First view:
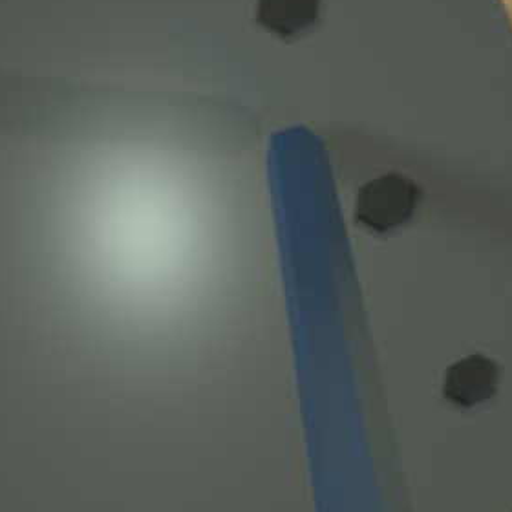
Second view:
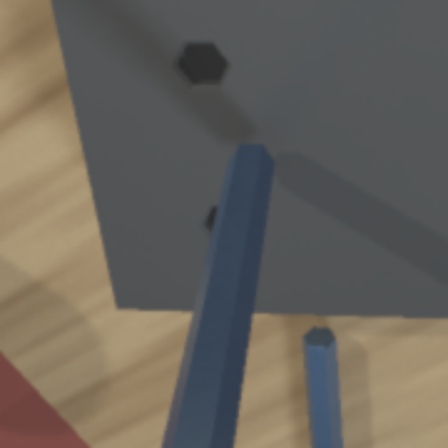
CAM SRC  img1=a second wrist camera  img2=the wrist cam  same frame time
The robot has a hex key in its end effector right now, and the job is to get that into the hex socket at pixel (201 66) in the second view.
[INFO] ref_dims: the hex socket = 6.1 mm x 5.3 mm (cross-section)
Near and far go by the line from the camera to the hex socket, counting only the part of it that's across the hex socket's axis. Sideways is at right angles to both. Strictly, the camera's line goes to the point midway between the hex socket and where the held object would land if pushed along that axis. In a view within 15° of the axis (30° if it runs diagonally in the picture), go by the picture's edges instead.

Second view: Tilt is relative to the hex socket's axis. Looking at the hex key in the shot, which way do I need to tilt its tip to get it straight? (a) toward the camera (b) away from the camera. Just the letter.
a
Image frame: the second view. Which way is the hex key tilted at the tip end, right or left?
Left
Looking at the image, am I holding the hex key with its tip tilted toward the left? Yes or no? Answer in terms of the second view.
Yes
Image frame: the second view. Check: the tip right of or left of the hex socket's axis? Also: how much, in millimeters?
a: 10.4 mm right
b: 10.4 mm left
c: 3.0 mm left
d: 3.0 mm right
a
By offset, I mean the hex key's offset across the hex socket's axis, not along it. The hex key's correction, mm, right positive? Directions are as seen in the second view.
-10.4 mm
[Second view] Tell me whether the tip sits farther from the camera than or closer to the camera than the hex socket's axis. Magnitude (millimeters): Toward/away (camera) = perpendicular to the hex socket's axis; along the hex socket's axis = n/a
Farther, 6.2 mm
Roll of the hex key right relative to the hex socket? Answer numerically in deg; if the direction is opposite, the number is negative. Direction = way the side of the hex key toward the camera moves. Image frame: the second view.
5.1
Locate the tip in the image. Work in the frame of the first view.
(294, 149)
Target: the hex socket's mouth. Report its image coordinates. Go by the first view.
(388, 205)
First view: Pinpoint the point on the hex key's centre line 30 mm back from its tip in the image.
(341, 393)
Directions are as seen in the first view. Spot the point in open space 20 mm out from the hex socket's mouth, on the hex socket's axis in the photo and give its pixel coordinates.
(468, 336)
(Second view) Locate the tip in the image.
(251, 160)
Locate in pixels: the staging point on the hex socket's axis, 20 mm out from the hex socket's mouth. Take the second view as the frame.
(139, 157)
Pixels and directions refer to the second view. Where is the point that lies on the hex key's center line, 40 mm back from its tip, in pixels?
(198, 441)
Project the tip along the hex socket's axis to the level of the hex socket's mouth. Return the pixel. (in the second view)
(257, 148)
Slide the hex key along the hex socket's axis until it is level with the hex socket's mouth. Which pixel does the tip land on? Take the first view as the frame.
(287, 135)
